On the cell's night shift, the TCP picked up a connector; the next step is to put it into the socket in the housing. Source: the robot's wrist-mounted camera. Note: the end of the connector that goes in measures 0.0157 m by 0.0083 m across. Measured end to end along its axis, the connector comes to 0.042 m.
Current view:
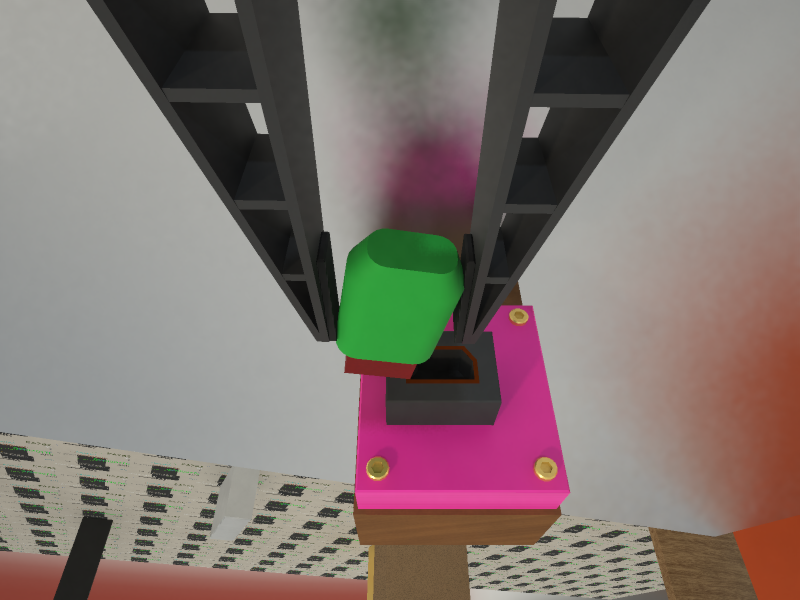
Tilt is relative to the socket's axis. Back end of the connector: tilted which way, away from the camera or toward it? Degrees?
Toward the camera, 4°
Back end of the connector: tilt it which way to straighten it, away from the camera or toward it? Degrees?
Away from the camera, 4°
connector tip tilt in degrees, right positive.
-10
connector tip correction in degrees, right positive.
10
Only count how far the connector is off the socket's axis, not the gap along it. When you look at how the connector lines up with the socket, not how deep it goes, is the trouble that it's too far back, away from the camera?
No
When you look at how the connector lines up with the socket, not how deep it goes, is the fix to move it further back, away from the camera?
Yes
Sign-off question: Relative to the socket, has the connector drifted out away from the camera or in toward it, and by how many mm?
In toward the camera, 4.7 mm
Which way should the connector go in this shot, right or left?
It should go right.
